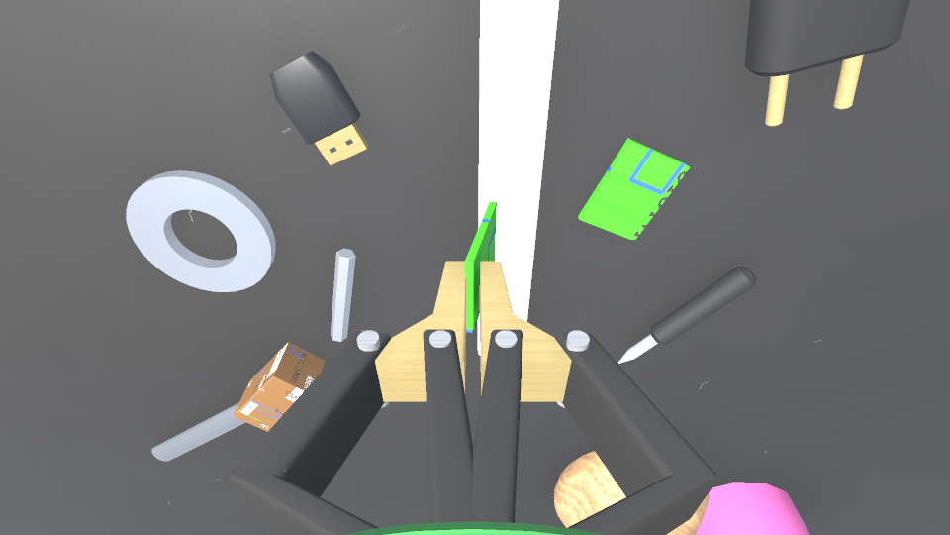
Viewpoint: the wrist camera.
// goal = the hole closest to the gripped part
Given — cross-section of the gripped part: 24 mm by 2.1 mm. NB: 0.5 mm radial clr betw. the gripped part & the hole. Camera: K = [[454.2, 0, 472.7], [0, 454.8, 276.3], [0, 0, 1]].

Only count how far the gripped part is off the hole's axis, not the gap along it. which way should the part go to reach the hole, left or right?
right

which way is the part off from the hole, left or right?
left

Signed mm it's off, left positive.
2.5 mm

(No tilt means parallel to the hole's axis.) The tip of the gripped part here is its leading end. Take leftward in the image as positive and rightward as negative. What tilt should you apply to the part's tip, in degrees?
13°

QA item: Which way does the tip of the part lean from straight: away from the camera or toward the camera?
The tip leans 2° away from the camera.
